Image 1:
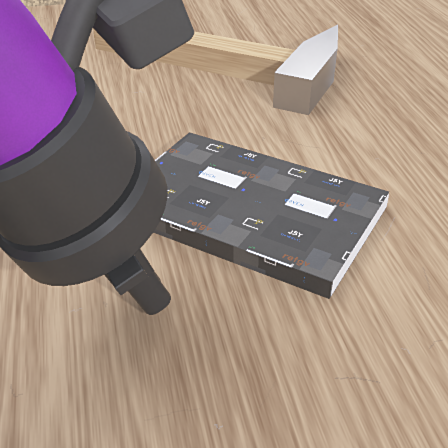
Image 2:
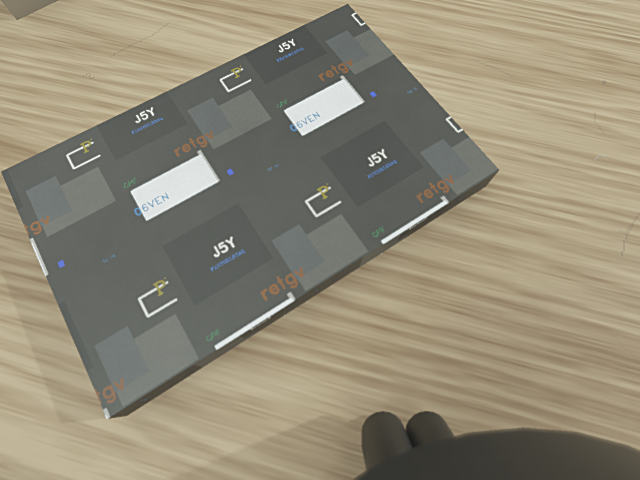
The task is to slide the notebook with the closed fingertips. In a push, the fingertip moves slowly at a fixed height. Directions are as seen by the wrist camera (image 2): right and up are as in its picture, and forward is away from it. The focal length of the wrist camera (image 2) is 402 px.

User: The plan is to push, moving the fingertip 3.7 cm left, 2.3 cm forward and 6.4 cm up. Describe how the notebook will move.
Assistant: It slides along with almost no turn.

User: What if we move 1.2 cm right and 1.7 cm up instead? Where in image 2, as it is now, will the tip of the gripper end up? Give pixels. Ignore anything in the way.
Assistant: (445, 381)

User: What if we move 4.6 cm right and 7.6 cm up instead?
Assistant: (557, 187)
